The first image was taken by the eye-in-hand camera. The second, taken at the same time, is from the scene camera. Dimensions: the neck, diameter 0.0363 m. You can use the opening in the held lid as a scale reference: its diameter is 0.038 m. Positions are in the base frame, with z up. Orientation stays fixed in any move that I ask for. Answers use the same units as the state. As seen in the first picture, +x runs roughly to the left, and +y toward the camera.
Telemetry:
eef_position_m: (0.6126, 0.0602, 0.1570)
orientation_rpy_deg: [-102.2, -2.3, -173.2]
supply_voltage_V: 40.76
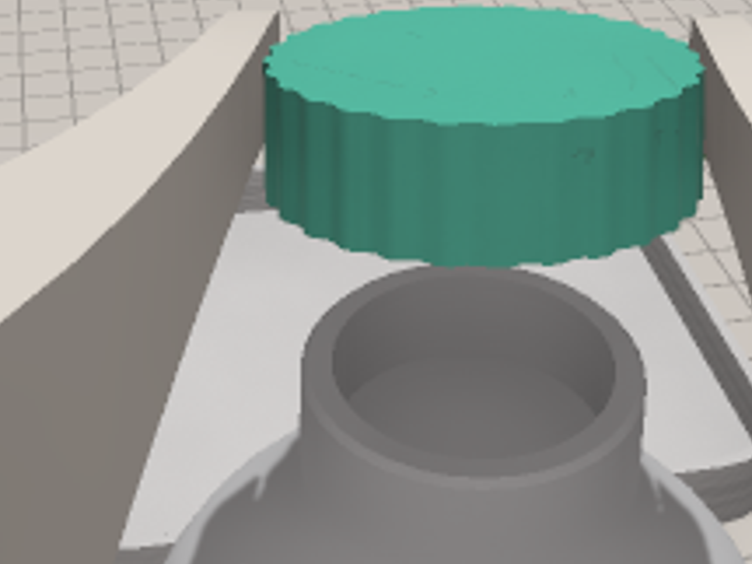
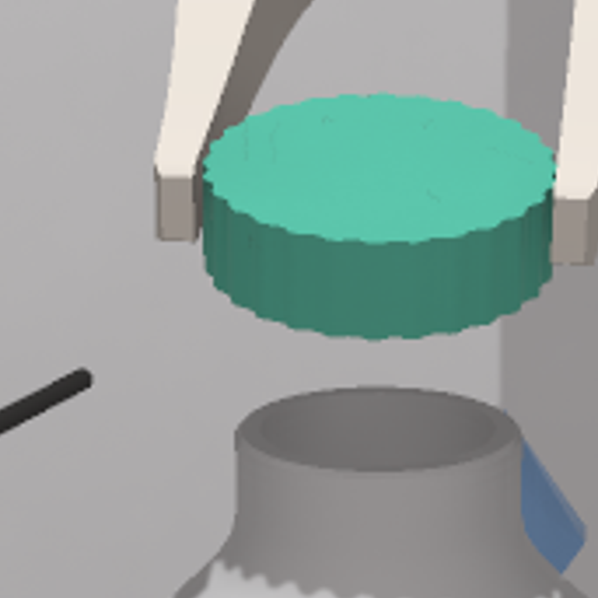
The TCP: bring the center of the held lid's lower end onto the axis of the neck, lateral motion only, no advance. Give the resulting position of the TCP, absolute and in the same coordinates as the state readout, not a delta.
(0.6128, 0.0590, 0.1570)

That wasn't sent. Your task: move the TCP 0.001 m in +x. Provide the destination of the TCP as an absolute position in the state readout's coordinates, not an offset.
(0.6136, 0.0602, 0.1570)
